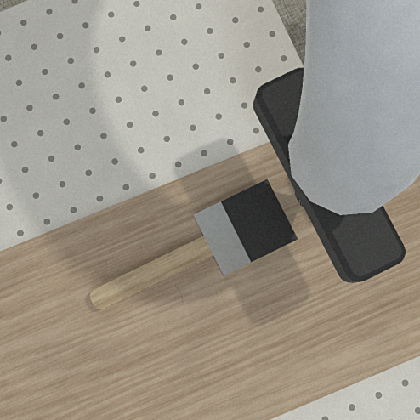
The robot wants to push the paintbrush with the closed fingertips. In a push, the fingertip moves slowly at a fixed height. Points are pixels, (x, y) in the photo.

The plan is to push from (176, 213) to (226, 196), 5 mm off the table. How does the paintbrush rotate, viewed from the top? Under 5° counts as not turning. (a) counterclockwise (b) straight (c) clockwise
b
